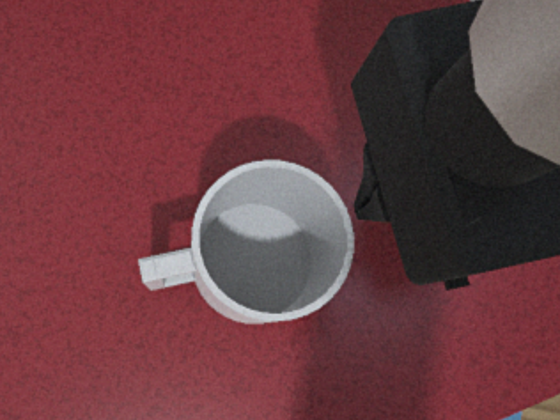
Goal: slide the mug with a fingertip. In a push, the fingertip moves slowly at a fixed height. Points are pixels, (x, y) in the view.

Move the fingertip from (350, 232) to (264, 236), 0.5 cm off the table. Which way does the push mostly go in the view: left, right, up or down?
left

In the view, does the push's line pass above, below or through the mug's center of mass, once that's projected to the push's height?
Above it

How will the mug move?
It slides, and turns counterclockwise by about 10° (seen from above).
